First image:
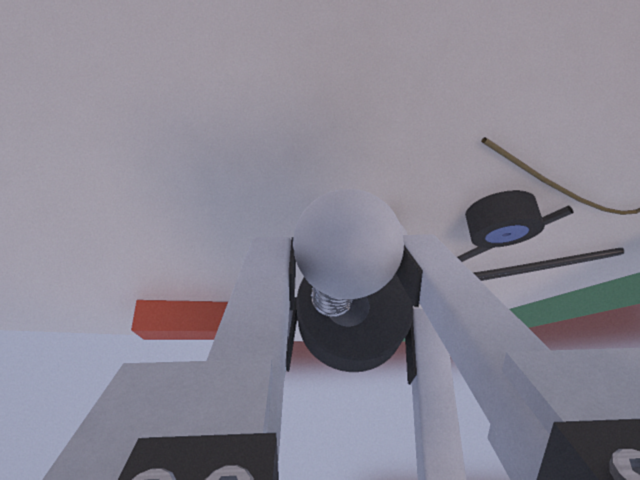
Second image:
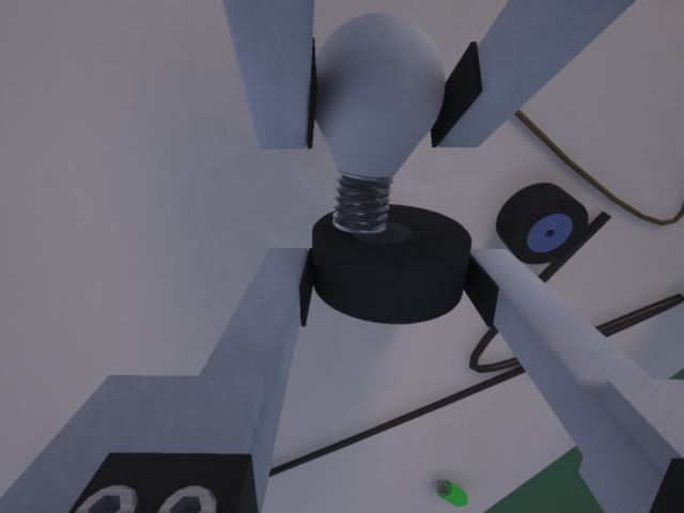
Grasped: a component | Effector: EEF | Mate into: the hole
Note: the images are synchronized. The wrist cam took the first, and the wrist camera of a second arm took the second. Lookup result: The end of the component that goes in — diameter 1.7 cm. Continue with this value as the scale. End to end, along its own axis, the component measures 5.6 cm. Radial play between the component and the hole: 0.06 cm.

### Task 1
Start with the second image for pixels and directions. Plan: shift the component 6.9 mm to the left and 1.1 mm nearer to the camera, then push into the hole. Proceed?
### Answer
No. That move goes the wrong way. Tilt the component's tail end 4.7° to the left and 3.7° nearer to the camera, pivoting on its leading end. Move the component 6.9 mm to the right and 1.1 mm nearer to the camera. Then slide it straight in.
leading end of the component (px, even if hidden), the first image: (331, 298)
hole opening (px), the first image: (347, 305)
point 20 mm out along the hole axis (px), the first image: (352, 282)
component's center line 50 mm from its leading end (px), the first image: (354, 220)
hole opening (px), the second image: (381, 231)
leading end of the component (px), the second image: (358, 226)
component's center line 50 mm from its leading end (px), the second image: (382, 40)
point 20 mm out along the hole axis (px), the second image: (385, 165)
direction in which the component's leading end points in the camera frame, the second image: [-0.10, 0.91, 0.39]
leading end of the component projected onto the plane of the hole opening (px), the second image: (358, 229)
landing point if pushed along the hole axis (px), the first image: (331, 299)
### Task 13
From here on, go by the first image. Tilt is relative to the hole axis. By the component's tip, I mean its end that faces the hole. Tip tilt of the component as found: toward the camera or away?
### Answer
As found, the tip is tilted 3.8° toward the camera.
